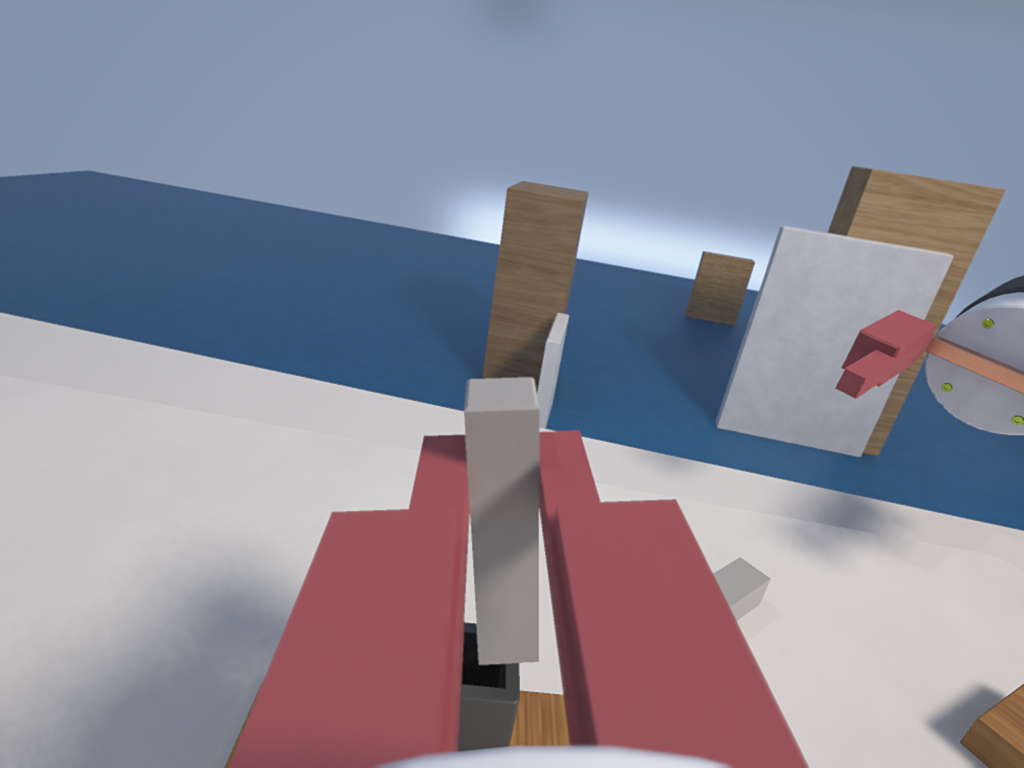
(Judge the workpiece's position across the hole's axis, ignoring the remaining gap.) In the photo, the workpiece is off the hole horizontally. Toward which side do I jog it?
The left side

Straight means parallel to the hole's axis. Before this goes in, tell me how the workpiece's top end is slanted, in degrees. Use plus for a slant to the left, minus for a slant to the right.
+9°

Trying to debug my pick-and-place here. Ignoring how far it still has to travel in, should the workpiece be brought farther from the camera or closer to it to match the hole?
Closer

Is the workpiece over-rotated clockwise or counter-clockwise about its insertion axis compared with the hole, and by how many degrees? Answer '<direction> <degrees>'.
counter-clockwise 2

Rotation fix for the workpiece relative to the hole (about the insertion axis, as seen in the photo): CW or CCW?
CW

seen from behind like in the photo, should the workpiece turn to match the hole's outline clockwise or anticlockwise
clockwise
